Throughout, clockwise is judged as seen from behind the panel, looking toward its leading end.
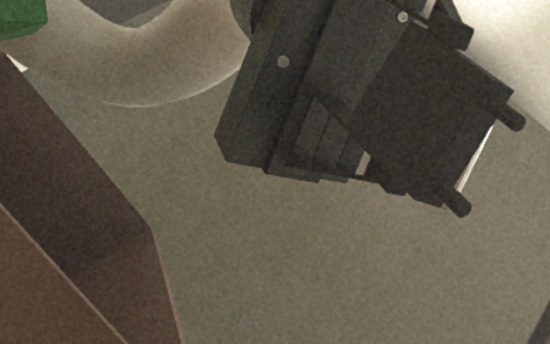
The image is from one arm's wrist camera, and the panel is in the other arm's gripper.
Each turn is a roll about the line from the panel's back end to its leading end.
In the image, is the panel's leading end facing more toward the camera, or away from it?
toward

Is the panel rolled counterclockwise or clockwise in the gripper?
counterclockwise

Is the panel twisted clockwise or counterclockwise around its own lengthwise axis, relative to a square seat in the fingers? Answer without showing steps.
counterclockwise
